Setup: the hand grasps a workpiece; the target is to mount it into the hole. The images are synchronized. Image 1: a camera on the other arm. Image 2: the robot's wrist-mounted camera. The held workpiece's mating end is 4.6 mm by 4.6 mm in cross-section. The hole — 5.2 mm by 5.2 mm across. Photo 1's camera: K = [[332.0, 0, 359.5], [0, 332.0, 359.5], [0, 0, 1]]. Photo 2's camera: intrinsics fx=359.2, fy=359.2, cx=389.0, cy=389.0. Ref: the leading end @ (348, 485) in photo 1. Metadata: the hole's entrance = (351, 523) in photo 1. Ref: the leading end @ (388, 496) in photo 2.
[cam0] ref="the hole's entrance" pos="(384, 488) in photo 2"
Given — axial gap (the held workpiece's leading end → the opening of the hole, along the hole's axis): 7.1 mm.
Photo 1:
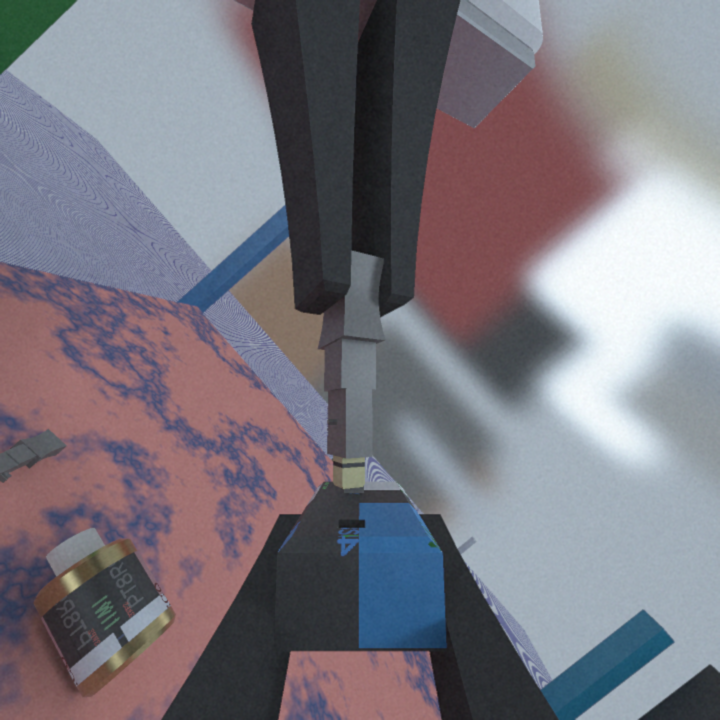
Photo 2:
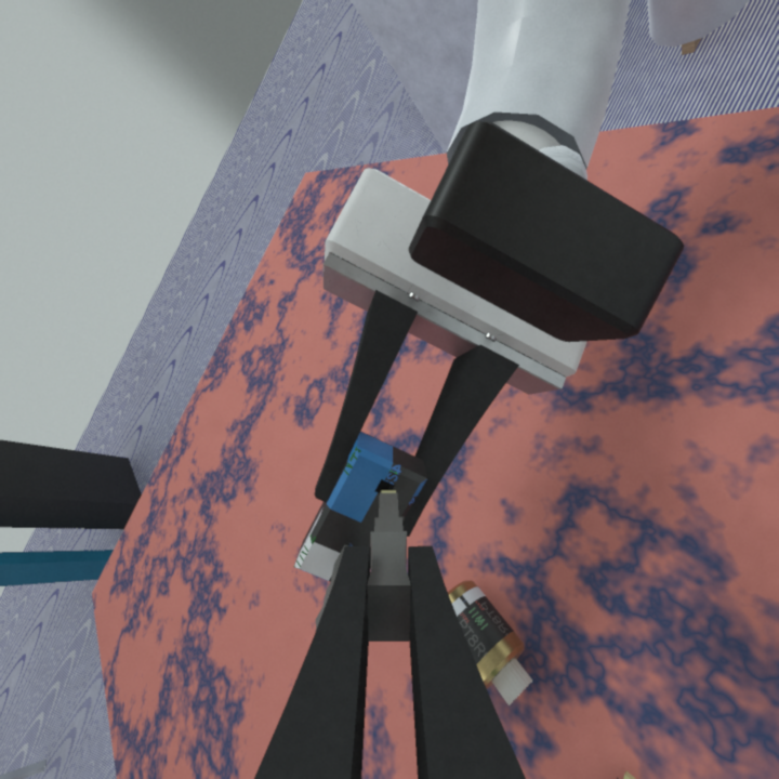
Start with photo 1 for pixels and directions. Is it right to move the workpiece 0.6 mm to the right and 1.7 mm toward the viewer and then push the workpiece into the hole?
Not yet. That move goes the wrong way. Twist the workpiece 27° clockwise, as seen from its rear end. Shift the workpiece 0.6 mm to the right and 1.7 mm away from the viewer. Then slide it straight in.
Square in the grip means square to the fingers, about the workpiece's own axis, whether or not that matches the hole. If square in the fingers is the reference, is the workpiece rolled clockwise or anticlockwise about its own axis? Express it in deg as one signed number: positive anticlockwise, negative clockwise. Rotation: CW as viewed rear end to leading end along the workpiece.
0
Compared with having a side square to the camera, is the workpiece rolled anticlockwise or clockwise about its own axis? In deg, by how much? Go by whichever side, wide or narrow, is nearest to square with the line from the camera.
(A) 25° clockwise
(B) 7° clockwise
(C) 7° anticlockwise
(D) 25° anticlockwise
D
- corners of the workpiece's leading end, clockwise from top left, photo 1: (334, 485), (353, 483), (362, 486), (343, 488)
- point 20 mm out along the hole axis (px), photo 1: (352, 417)
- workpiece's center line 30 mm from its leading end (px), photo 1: (349, 332)
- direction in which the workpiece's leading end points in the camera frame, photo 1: [0.00, 0.98, -0.17]
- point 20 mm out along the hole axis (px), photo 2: (384, 524)
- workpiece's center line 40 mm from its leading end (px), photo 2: (388, 597)
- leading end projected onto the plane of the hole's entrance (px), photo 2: (388, 485)
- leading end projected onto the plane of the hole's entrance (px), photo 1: (348, 526)
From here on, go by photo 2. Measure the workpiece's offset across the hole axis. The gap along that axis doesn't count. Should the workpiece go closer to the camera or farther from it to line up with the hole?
Farther
